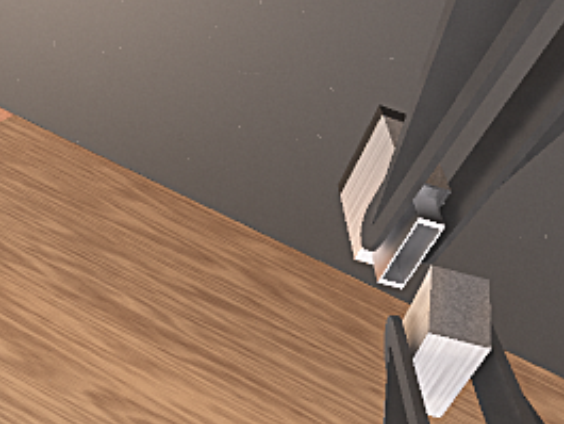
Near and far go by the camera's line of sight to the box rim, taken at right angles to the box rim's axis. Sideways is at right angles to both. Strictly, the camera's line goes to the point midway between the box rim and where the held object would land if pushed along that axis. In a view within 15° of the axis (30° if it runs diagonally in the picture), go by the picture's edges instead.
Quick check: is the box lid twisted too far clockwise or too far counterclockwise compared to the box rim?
counterclockwise

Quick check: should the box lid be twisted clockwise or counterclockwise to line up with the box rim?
clockwise

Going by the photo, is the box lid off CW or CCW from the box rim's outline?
It's off 11° CCW.

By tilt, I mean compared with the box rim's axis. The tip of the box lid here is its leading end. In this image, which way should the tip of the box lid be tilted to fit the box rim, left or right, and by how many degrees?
Left, 15 degrees

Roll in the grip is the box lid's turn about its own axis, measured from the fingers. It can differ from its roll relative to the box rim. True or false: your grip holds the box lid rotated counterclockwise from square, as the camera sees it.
False

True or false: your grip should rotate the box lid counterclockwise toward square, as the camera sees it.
True

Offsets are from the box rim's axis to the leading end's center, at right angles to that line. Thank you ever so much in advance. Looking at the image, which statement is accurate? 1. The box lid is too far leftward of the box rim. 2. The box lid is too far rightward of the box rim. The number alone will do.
2

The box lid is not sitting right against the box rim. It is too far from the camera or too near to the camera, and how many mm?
Too near to the camera, by 2.4 mm.

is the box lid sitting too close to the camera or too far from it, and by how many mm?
too close to the camera, 2.4 mm
